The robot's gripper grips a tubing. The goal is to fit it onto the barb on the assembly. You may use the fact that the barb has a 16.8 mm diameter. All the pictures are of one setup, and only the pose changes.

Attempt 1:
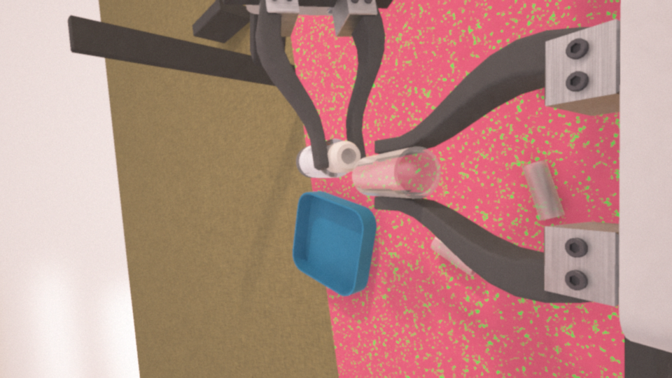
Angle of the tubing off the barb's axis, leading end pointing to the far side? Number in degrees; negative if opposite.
2
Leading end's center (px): x=370, y=176
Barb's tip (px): x=348, y=156

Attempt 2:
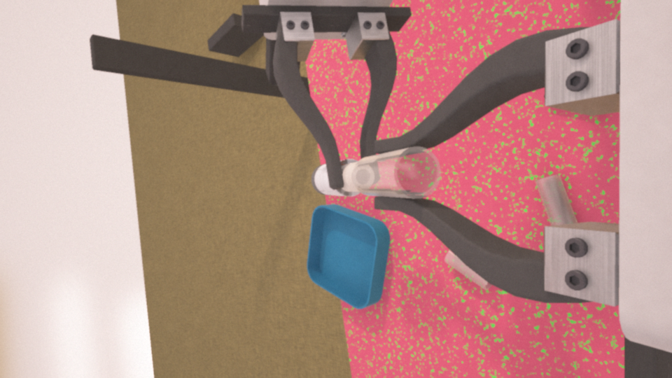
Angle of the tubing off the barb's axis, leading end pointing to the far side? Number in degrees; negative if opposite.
0
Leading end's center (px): x=370, y=176
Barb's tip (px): x=363, y=176

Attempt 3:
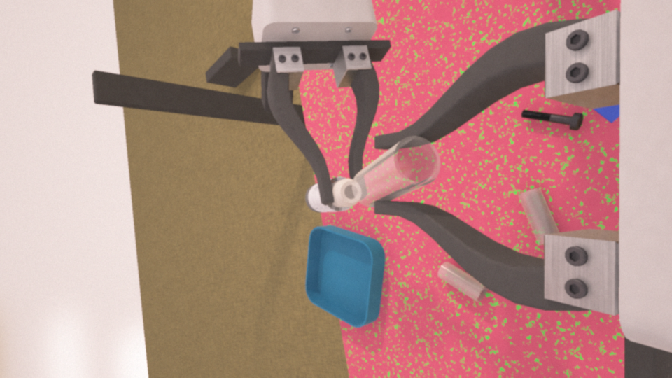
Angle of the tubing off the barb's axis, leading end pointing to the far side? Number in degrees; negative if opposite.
-2
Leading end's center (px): x=370, y=188
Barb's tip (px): x=351, y=191

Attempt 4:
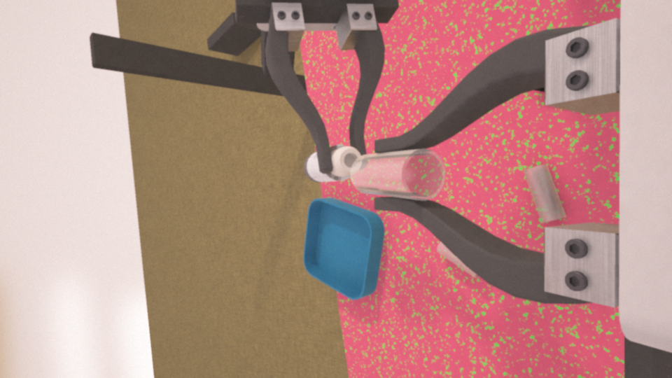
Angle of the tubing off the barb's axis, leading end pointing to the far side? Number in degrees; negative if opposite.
-4
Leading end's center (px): x=368, y=173
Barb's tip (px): x=351, y=160

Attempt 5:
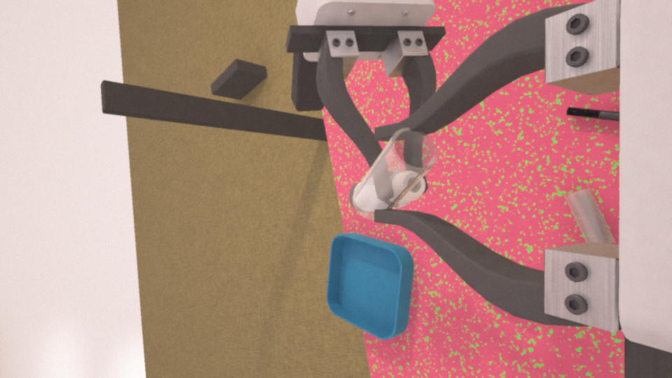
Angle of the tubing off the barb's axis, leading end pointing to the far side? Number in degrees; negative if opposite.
-5
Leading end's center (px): x=371, y=202
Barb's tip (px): x=414, y=184

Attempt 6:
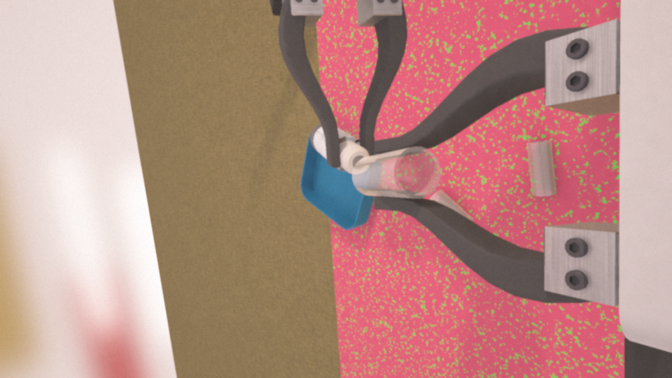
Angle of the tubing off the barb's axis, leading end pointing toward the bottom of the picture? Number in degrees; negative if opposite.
17
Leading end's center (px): x=370, y=176
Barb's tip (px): x=359, y=162

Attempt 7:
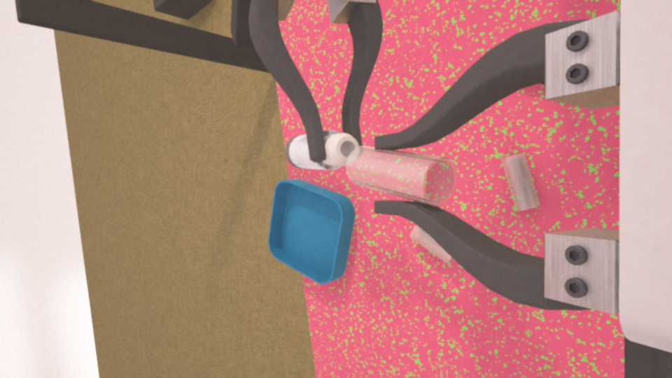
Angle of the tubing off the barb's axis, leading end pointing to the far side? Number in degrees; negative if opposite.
-12
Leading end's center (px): x=361, y=165
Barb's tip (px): x=347, y=149

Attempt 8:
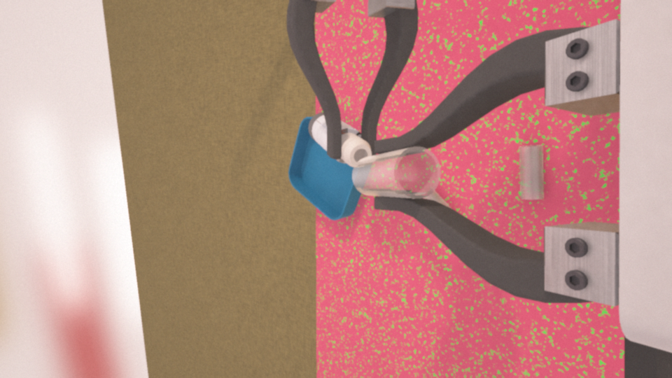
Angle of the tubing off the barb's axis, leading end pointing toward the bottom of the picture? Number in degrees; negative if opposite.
20
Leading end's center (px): x=370, y=176
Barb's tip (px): x=360, y=155
